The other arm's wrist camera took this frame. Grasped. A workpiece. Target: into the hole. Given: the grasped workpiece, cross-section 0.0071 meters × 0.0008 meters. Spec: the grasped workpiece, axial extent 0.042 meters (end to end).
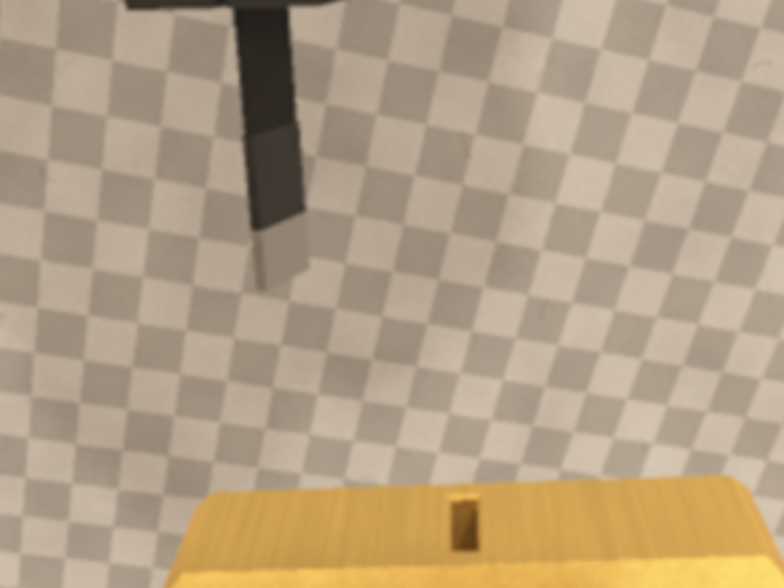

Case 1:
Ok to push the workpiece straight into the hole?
Not yet. Tilt the workpiece's rear end 2° to the near side, pivoting on its tip. Turn it 19° counterclockwise, as seen from its rear end. Shift the workpiece 1.1 cm right and 1.7 cm to the near side. Then push it straight in.
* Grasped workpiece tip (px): (283, 279)
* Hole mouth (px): (464, 521)
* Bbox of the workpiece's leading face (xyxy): [256, 268, 310, 291]
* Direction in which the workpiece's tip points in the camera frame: [0.04, 0.88, 0.47]
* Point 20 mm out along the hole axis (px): (455, 197)
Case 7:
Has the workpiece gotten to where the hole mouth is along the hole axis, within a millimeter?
No
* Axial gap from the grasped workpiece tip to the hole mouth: 1.2 cm
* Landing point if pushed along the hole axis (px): (298, 435)
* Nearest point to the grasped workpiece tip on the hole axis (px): (459, 343)
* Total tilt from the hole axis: 2°
